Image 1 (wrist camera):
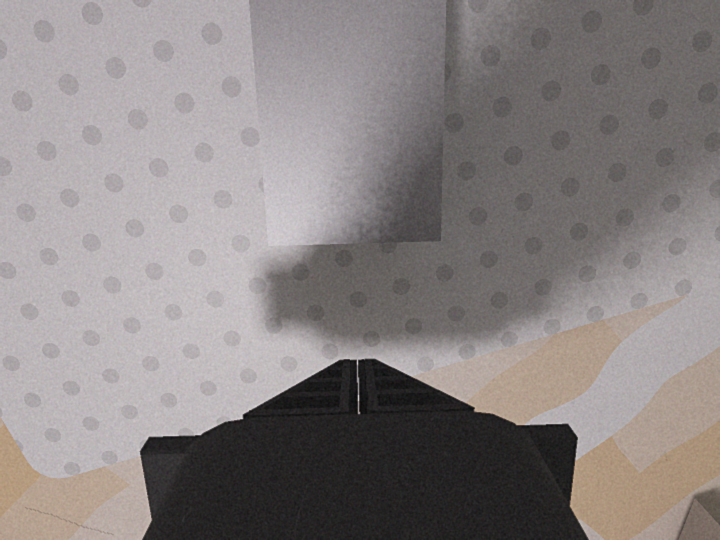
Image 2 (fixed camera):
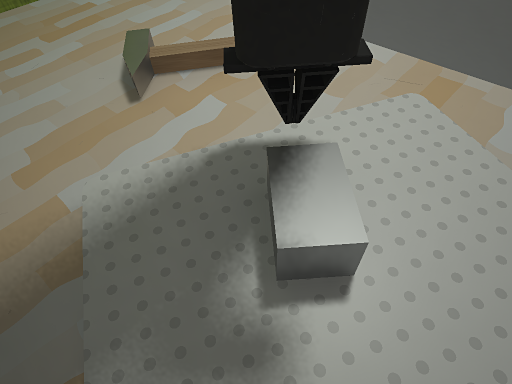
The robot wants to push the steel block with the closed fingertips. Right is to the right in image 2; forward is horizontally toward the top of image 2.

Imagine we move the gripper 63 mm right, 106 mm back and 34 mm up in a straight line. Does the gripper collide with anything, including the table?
Yes.
